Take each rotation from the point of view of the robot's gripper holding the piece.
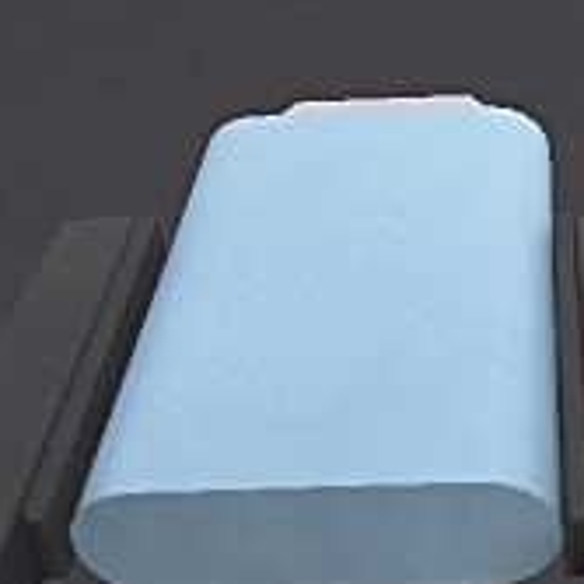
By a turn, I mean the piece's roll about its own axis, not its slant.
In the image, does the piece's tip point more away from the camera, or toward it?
Away
